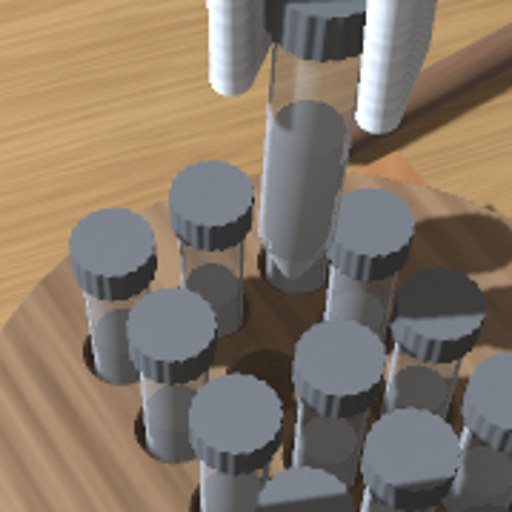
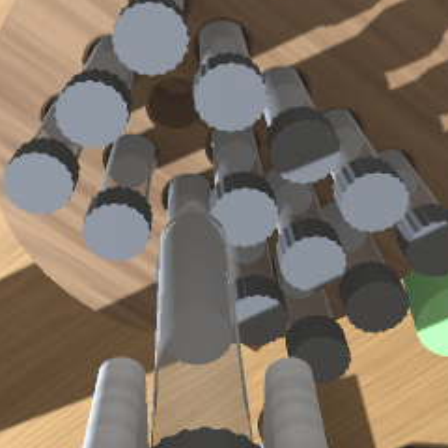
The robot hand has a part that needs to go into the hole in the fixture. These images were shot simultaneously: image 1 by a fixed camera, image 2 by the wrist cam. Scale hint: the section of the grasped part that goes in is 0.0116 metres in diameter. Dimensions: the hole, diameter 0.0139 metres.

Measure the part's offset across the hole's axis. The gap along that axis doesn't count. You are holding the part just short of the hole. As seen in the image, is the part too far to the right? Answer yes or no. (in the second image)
Yes
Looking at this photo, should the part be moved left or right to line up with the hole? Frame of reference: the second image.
It should be moved left.
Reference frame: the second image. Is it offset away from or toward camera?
Away
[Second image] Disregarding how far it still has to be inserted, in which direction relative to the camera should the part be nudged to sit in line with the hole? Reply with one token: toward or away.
toward
